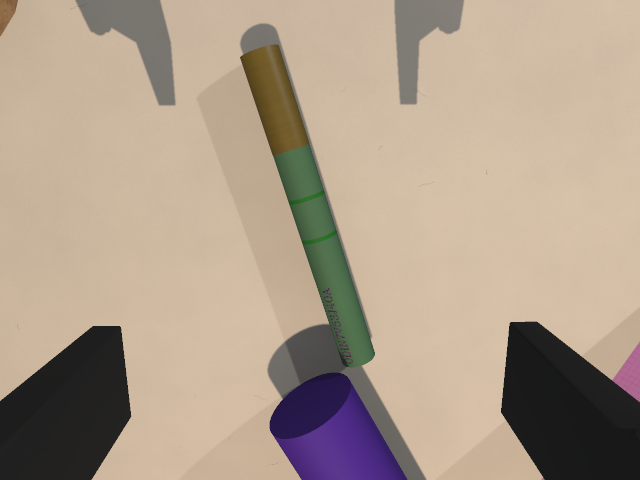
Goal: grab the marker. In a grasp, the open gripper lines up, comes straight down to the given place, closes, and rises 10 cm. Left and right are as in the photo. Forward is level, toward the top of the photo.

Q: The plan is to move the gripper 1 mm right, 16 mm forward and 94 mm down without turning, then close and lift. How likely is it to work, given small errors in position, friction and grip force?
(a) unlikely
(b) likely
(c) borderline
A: a

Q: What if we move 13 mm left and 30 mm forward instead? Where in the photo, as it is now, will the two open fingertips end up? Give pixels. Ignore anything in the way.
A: [51, 249] and [457, 246]

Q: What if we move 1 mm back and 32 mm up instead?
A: [52, 477] and [578, 470]

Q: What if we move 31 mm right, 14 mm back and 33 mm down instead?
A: [274, 360] and [559, 357]
